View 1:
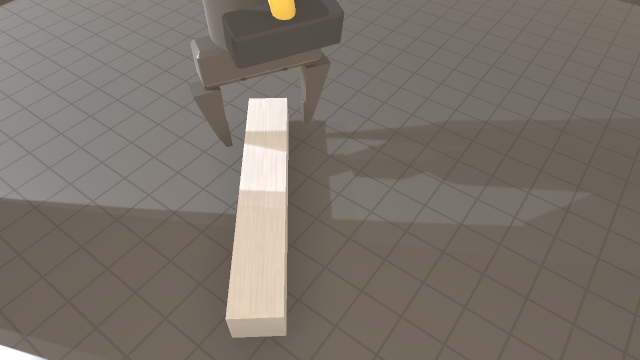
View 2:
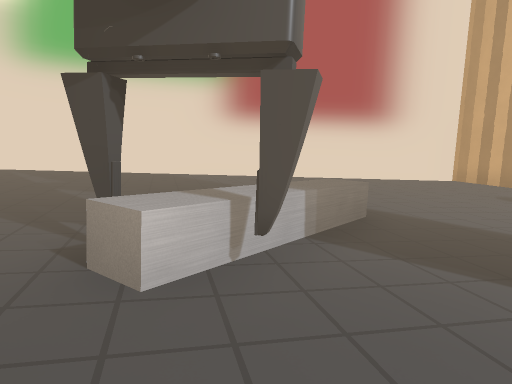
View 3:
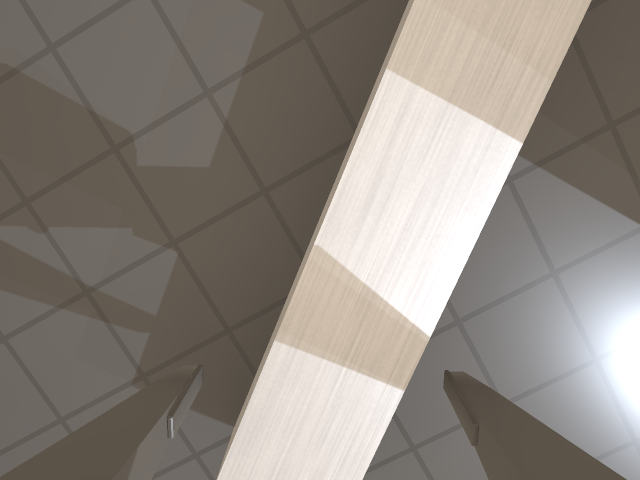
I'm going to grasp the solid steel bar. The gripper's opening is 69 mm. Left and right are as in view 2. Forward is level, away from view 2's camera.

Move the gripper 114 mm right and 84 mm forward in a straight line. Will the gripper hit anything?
Yes
